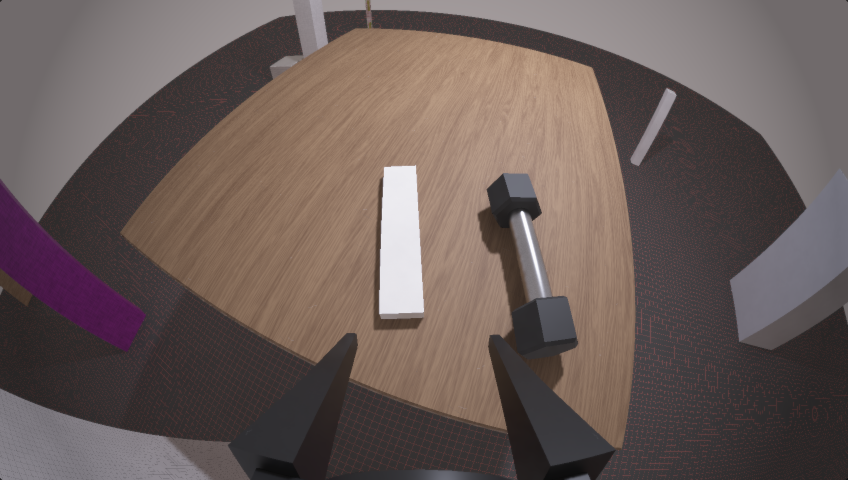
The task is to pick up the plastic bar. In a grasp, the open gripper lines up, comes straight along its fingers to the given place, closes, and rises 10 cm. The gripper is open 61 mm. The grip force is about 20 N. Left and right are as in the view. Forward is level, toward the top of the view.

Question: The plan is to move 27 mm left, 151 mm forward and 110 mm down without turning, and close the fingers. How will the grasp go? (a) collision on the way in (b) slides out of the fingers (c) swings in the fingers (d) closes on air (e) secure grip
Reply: e

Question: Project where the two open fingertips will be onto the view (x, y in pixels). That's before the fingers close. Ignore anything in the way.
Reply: (367, 225) and (426, 225)

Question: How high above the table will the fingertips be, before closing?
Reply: 7 mm
